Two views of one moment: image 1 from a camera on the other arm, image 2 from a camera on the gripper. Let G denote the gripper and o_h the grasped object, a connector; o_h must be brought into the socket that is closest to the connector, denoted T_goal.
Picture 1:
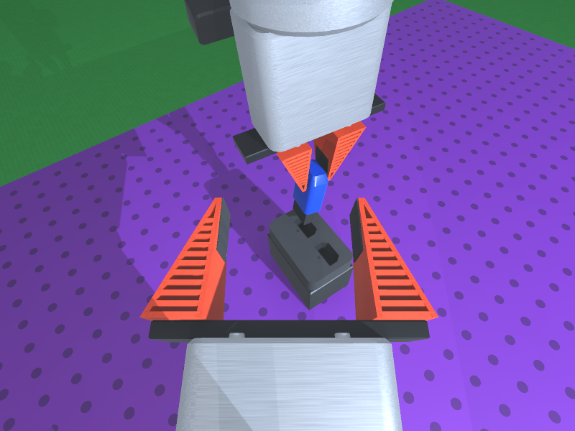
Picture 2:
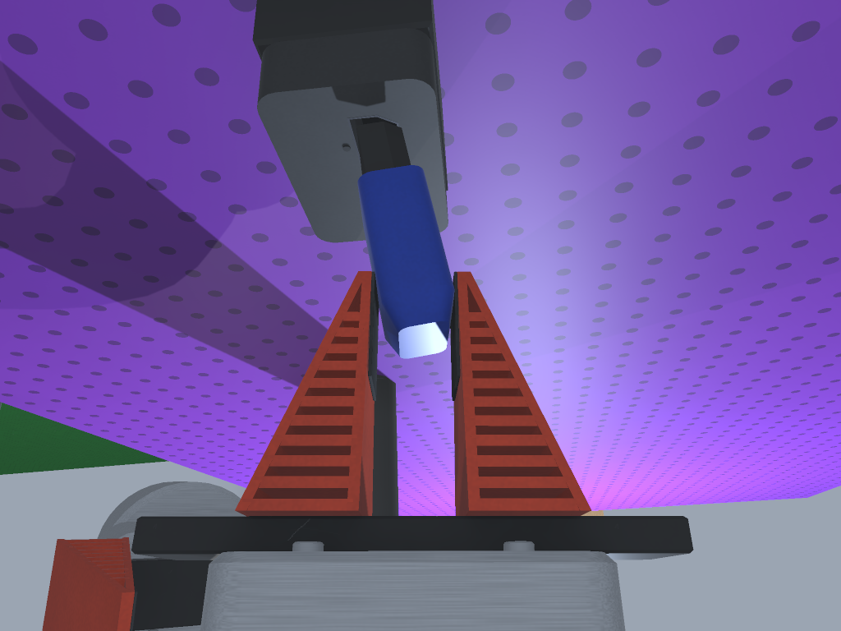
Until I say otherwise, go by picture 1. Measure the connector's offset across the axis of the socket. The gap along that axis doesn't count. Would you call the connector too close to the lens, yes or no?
No

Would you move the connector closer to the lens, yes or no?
Yes

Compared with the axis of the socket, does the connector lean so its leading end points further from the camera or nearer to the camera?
nearer

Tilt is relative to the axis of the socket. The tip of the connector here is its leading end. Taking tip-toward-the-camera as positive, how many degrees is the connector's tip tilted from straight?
5 degrees

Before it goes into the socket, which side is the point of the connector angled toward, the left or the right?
It's angled toward the left.

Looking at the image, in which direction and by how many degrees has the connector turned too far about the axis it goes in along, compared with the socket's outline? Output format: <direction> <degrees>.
clockwise 6

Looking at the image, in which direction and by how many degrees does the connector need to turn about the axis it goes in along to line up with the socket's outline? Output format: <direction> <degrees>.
counterclockwise 6
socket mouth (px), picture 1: (306, 226)
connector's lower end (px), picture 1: (303, 214)
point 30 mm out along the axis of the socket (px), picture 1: (307, 205)
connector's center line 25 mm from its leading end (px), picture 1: (308, 194)
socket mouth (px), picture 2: (378, 144)
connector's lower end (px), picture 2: (380, 150)
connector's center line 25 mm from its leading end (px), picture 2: (399, 233)
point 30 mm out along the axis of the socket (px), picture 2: (379, 242)
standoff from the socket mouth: 0.76 cm
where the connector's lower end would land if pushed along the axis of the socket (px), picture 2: (380, 126)
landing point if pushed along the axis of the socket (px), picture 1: (303, 220)

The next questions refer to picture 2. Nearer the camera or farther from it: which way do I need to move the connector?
Farther from it.
